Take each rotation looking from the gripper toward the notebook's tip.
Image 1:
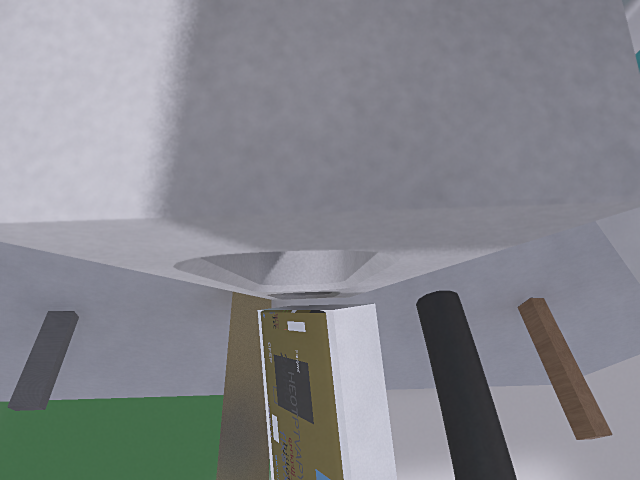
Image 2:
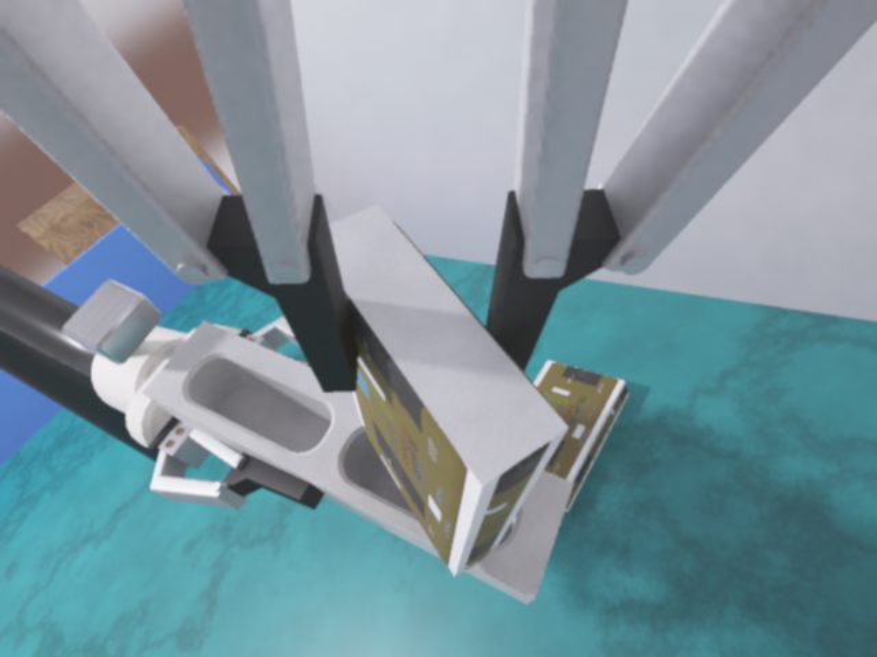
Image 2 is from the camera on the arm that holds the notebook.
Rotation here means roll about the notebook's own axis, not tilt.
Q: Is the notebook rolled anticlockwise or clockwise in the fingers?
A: anticlockwise

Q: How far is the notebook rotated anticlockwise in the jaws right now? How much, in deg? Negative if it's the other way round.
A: 31
